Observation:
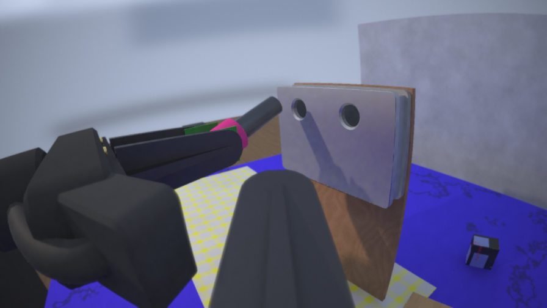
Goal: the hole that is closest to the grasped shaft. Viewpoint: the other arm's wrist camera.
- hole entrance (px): (298, 109)
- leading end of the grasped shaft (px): (274, 105)
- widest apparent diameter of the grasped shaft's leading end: 20 px
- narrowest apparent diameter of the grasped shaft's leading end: 12 px
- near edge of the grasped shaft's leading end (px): (280, 103)
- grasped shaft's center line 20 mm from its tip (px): (257, 117)
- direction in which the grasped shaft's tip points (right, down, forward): [0.67, -0.57, 0.48]
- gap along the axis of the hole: 21.9 mm
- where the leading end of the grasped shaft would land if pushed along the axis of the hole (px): (295, 101)
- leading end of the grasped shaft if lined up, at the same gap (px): (277, 113)
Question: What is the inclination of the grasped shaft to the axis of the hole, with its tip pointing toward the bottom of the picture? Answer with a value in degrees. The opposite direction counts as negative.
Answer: -20
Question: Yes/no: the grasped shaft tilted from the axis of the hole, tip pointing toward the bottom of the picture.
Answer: no
